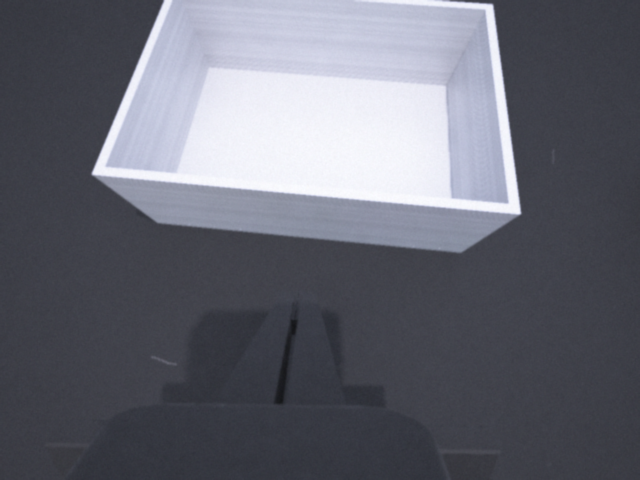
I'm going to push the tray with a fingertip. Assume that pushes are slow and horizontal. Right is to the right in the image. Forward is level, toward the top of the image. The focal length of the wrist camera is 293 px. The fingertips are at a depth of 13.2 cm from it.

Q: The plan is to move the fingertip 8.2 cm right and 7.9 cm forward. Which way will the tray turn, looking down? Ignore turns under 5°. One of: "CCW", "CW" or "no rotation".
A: CCW

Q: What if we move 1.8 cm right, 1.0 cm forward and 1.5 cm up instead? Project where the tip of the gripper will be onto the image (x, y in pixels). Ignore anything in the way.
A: (339, 268)

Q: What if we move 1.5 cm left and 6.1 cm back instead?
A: (257, 458)
